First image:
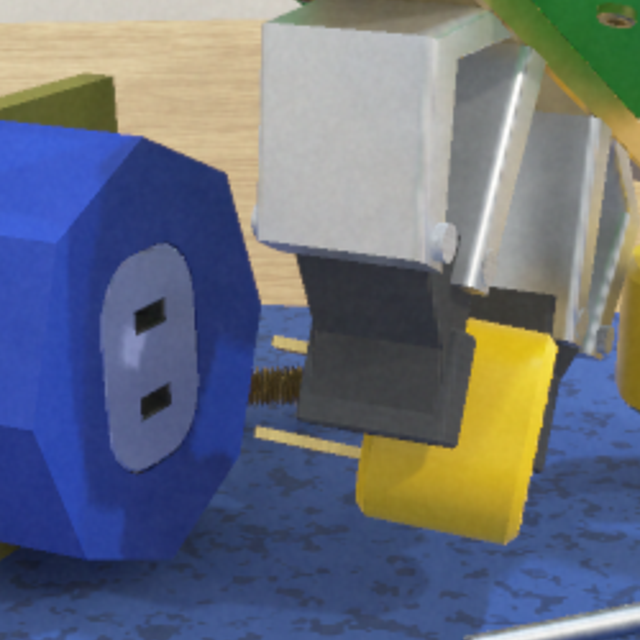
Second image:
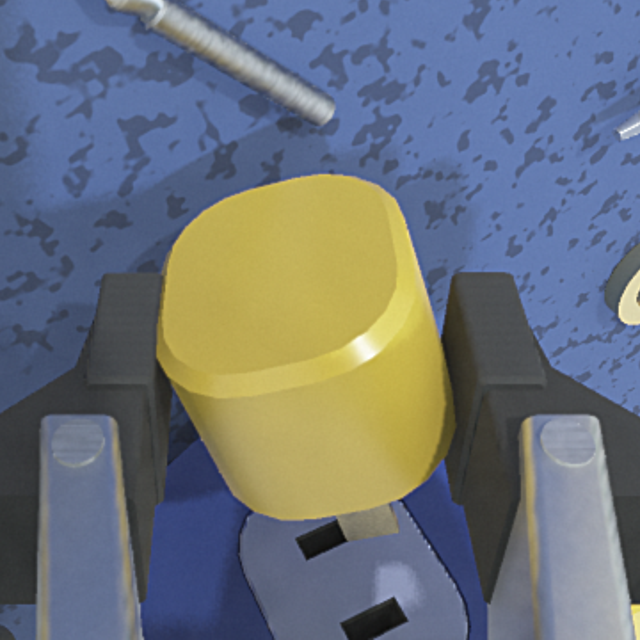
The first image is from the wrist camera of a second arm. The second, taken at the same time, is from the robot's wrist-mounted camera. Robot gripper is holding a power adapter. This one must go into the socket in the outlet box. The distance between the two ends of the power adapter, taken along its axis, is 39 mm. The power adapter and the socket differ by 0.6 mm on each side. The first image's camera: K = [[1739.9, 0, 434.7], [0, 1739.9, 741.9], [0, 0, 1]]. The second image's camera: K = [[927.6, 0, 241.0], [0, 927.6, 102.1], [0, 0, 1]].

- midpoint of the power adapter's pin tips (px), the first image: (265, 387)
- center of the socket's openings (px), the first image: (153, 359)
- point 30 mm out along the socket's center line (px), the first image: (338, 389)
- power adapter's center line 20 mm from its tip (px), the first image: (404, 416)
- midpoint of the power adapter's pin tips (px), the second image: (368, 485)
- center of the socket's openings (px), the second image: (349, 578)
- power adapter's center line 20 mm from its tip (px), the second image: (325, 382)
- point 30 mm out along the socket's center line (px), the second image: (365, 442)
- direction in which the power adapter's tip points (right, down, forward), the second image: [0.31, 0.79, 0.52]
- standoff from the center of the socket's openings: 19 mm
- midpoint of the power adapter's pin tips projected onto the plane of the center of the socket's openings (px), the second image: (357, 568)
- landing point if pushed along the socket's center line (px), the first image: (147, 368)
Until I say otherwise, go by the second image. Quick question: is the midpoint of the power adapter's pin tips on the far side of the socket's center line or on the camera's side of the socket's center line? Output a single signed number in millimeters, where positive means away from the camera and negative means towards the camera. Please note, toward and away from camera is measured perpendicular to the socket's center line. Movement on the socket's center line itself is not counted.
+2
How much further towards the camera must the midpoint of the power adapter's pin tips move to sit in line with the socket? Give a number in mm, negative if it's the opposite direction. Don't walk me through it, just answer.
+2
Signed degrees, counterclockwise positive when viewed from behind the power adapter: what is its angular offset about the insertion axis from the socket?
-25
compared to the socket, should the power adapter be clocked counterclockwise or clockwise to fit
counterclockwise
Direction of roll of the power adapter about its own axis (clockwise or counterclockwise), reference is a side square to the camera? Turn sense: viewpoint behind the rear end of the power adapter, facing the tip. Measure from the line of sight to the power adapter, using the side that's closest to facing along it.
clockwise
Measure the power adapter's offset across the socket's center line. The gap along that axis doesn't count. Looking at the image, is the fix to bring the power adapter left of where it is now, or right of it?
The fix is to bring it left.
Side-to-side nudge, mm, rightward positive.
-1 mm
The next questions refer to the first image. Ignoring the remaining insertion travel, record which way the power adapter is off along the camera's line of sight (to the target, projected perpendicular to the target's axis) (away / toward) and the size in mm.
Toward, 1 mm
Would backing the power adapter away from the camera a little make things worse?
No
